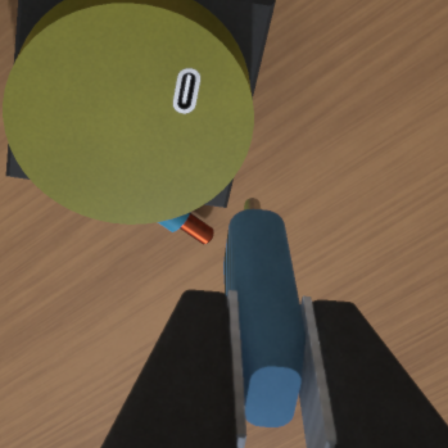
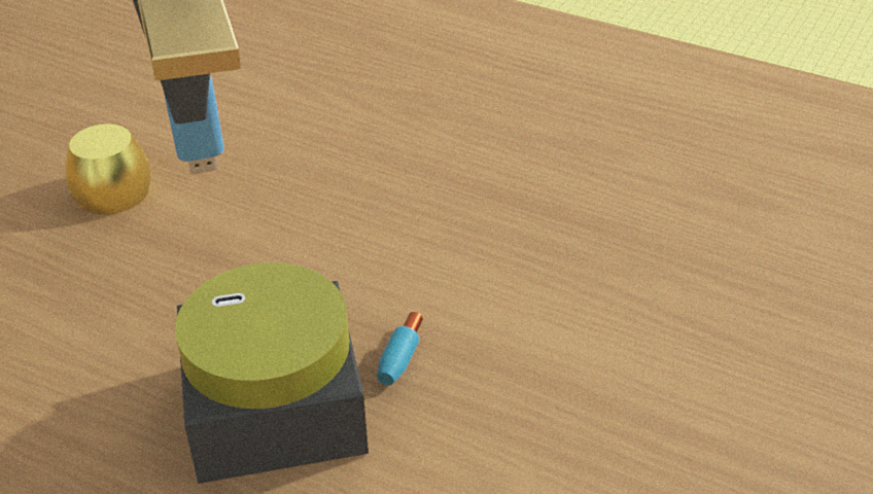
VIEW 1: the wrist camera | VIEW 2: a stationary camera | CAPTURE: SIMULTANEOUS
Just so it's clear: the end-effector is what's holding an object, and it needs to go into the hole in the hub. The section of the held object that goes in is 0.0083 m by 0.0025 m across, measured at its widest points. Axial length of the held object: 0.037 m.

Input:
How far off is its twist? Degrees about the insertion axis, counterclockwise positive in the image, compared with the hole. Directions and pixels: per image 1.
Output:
+4.5
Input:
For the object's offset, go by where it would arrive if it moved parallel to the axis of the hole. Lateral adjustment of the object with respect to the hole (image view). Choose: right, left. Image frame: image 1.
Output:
Left
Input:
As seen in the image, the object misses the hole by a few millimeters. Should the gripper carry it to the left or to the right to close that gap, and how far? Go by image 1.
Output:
To the left, 10.1 mm
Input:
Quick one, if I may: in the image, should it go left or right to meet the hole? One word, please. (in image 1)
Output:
left
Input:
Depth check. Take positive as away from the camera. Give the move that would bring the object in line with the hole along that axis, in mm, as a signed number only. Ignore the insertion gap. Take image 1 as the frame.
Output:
-1.5
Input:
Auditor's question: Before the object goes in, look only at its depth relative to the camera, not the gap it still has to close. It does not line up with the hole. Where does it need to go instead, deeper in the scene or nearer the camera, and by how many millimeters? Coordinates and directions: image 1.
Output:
Nearer the camera, 1.5 mm
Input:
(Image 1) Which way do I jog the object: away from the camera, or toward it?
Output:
toward
